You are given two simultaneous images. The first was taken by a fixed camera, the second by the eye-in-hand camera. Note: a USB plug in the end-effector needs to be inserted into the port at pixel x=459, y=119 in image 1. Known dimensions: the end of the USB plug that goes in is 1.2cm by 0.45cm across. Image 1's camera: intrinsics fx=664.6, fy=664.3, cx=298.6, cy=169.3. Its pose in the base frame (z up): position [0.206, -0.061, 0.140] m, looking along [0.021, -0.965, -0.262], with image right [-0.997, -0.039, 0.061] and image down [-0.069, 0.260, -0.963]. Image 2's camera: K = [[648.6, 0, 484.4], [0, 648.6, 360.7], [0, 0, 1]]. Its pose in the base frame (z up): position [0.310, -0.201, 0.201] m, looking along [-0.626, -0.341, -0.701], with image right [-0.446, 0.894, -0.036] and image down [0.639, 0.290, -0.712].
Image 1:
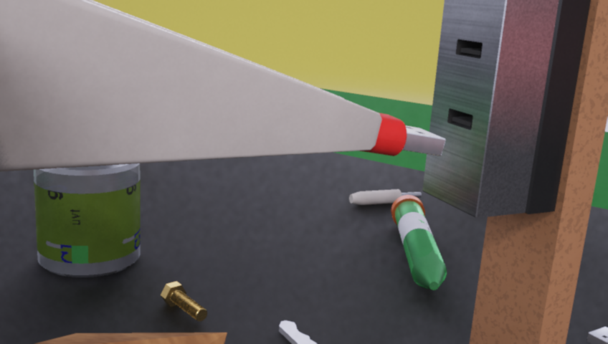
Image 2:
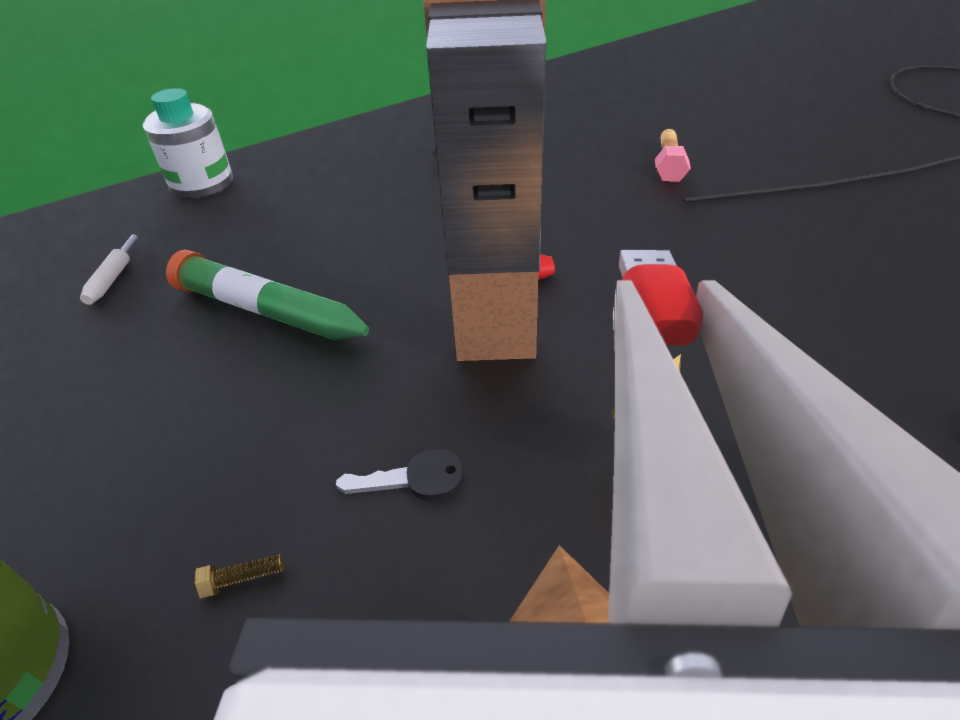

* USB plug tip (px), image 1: [430, 141]
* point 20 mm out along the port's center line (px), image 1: [408, 120]
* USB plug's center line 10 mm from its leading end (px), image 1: [398, 136]
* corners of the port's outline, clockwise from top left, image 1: [449, 108], [473, 115], [471, 130], [447, 122]
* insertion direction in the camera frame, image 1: [0.90, -0.06, 0.42]
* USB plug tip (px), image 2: [643, 258]
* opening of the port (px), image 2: [494, 192]
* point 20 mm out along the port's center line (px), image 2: [495, 230]
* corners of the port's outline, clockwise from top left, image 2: [472, 185], [515, 183], [515, 199], [473, 200]
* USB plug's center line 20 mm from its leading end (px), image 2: [659, 297]
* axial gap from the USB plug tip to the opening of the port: 38.2 mm
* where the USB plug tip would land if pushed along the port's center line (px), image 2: [619, 180]
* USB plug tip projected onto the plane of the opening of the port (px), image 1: [542, 136]
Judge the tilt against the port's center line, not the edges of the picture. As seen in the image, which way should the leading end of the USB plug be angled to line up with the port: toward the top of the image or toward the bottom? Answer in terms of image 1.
top
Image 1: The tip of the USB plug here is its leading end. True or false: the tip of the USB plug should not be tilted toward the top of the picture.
False
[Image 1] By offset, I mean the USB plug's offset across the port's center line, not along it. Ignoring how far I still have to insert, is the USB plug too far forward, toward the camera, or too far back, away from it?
It's too far forward.
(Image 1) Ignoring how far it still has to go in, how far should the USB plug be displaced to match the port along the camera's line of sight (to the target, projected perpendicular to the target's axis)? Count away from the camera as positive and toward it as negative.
+35.7 mm
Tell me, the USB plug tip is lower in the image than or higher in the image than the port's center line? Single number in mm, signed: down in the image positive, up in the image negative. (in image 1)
6.2
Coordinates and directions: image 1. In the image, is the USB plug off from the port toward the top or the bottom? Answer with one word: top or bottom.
bottom
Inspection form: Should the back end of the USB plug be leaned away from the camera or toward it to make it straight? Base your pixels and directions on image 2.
The back end should be leaned 10° away from the camera.
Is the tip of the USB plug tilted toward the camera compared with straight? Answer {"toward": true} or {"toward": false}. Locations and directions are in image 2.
{"toward": false}
